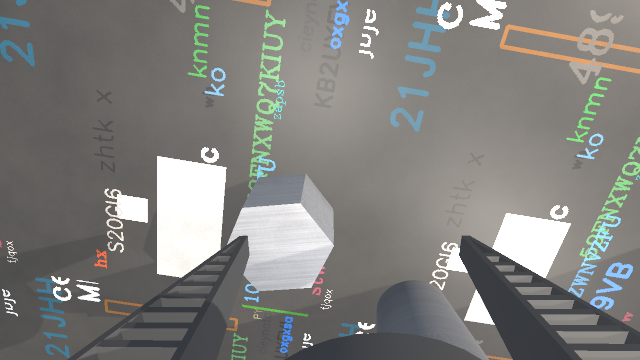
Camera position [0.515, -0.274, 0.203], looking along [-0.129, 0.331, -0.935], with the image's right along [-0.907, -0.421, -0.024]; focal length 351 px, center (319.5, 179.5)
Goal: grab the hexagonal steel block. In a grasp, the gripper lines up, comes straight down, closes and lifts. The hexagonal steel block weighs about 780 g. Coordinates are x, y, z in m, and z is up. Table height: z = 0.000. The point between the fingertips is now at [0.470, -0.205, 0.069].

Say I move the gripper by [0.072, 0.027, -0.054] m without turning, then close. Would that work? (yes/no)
no
